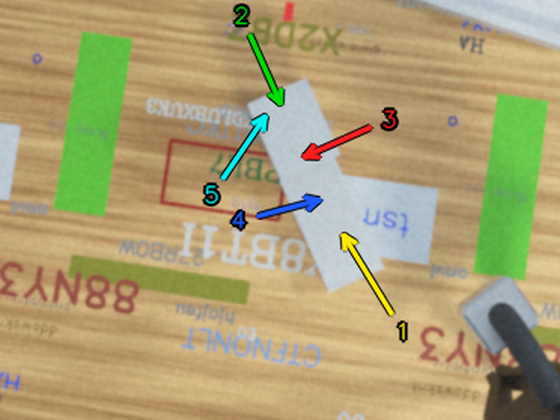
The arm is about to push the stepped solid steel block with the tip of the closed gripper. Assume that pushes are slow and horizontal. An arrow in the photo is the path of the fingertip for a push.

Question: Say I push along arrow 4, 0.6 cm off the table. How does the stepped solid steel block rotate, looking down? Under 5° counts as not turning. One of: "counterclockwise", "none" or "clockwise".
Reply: counterclockwise
